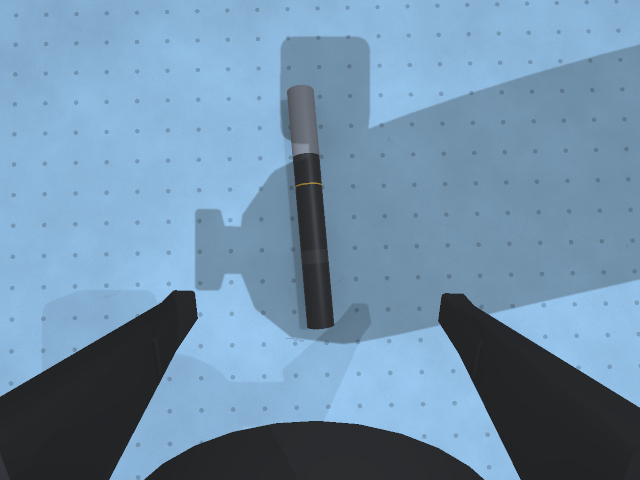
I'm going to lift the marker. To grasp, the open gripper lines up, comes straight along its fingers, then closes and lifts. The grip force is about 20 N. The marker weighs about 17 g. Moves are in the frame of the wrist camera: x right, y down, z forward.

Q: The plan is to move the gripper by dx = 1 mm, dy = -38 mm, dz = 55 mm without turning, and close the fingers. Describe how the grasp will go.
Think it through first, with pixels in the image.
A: Open fingertips: (233, 221) and (406, 223)
Their height above the table: 11 mm
Way in: clear.
The fingers overlap it by 8 mm from their tips.
Width at the pads: 15 mm
Once gripped, the pads press on it about 15° from head-on.
Weight: about 17 g
Center of mass: (310, 206)
The pads can hold that.
Answer: It's held firmly, and lifts cleanly.

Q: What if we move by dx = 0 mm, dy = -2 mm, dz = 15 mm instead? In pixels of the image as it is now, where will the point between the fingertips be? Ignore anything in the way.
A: (318, 296)

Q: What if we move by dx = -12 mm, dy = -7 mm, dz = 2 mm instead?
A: (290, 288)
